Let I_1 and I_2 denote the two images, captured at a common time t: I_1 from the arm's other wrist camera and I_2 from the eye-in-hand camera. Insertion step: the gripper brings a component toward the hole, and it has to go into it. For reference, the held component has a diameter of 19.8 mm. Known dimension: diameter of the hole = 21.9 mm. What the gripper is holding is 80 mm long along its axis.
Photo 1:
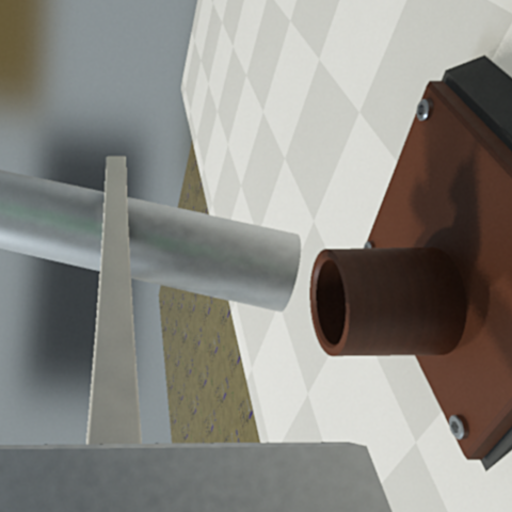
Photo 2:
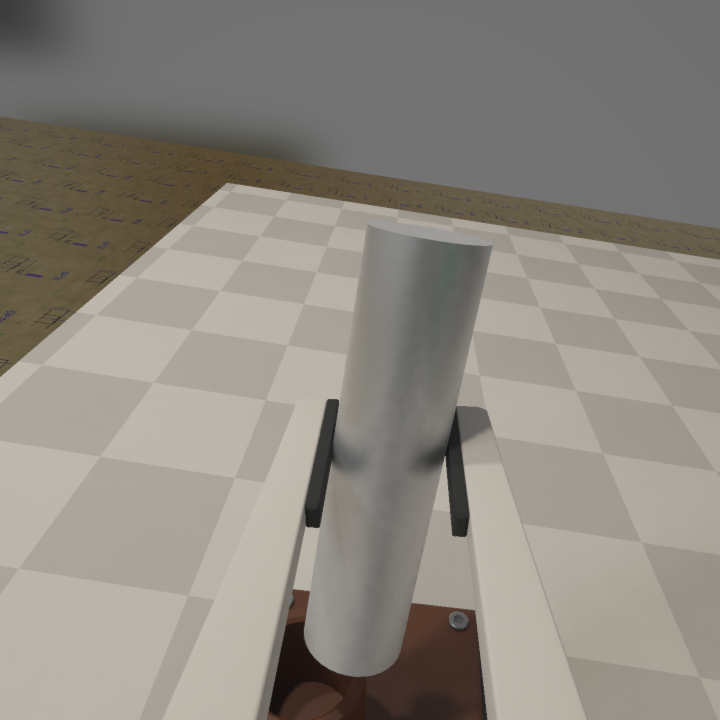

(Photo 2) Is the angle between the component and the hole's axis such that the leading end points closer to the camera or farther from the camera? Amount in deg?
closer, 11 degrees
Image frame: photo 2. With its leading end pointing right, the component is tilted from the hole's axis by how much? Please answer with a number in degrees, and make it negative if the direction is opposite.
-9
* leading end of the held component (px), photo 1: [288, 272]
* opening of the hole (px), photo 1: [327, 302]
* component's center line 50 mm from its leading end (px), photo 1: [91, 229]
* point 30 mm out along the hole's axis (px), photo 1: [211, 303]
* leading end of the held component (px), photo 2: [352, 634]
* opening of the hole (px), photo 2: [302, 664]
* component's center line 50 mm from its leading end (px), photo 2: [396, 409]
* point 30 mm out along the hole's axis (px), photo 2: [296, 569]
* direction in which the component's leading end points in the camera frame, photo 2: [-0.15, 0.93, 0.32]
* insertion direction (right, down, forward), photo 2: [-0.01, 0.86, 0.51]
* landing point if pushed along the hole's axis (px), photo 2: [352, 670]
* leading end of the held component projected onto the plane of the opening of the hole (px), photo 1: [337, 272]
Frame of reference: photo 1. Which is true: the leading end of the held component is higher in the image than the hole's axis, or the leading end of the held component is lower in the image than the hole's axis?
higher
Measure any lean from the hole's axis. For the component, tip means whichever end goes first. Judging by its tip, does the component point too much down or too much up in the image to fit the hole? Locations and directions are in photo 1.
down
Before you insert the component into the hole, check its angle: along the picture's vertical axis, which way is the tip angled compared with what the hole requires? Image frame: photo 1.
Down
